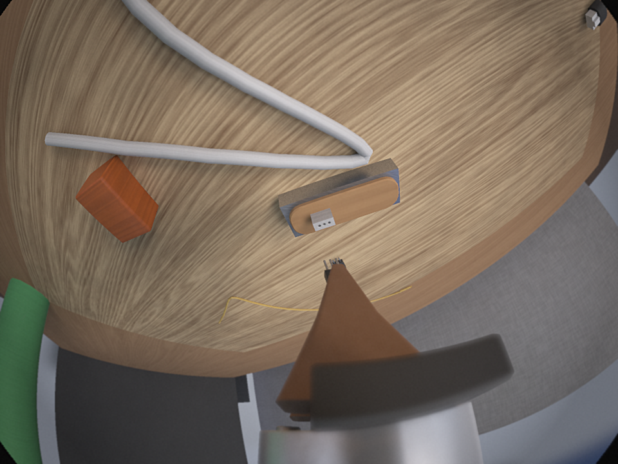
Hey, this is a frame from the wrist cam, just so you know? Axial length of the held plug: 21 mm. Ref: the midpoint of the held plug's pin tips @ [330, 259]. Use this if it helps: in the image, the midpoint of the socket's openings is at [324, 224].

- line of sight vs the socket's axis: 45°
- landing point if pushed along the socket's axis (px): [319, 221]

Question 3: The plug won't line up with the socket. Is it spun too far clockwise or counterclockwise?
It's spun 18° too far clockwise.

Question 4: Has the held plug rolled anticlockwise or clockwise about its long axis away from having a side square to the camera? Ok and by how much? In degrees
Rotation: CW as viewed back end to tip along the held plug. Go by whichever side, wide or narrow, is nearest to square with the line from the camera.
clockwise, 18°
